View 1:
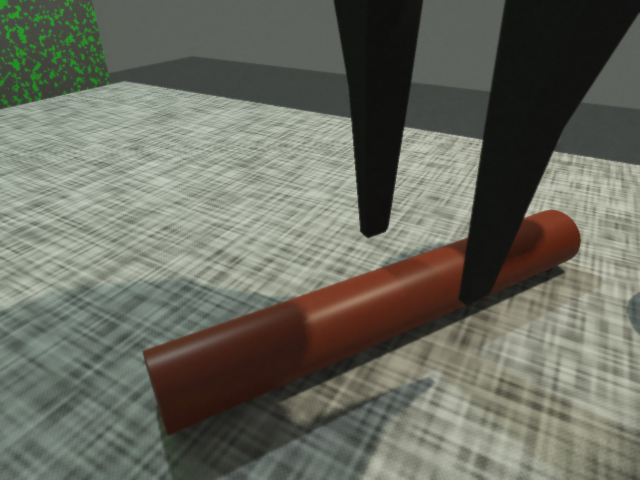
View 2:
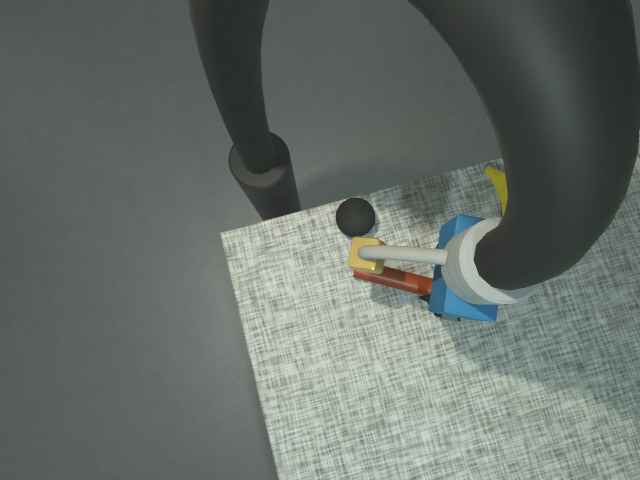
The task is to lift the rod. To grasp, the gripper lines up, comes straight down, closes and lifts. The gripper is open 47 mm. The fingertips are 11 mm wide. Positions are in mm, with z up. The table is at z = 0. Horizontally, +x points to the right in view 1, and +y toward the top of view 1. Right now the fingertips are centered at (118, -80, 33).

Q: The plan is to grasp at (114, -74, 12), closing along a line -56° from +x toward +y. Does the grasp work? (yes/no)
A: yes
